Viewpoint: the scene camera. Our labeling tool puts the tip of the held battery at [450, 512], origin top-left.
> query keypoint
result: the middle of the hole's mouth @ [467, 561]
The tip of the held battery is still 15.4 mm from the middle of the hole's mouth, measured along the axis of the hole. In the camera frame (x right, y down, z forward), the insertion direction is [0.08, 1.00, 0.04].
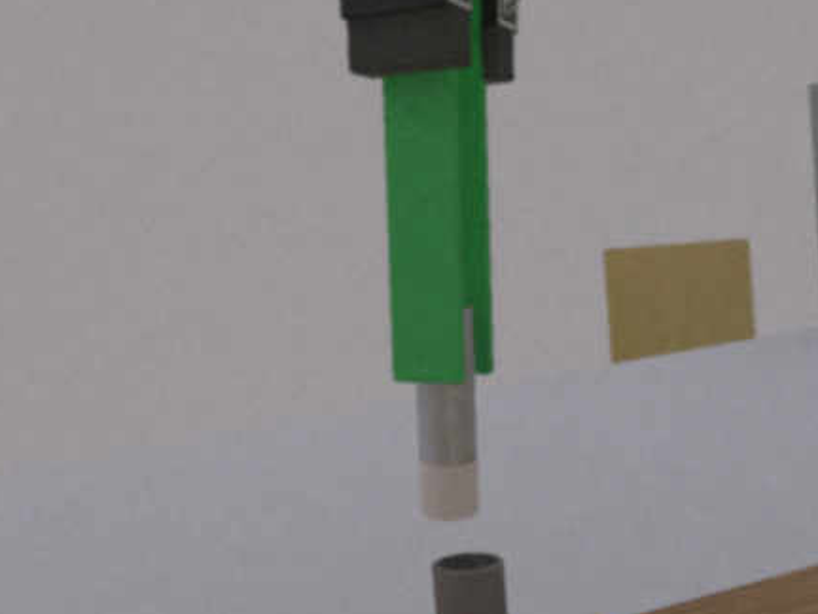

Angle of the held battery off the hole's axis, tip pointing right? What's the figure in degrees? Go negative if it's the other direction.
-3
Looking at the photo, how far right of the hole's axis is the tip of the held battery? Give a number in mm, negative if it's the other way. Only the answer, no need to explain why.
-4.2
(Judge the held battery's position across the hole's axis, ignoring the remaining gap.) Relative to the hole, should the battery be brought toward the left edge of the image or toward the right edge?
It should be brought toward the right edge.
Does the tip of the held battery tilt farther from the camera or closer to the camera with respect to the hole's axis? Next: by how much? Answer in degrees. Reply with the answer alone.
farther, 4°
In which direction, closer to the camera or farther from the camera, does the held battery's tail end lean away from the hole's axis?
closer
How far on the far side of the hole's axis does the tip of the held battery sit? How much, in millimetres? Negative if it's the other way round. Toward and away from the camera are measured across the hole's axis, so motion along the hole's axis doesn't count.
2.2
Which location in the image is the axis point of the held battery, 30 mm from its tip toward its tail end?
[446, 419]
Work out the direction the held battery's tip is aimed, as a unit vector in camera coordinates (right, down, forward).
[0.04, 0.99, 0.12]
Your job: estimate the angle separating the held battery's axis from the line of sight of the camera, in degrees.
73°
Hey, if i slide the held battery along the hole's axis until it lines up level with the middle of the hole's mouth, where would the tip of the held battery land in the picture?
[454, 560]
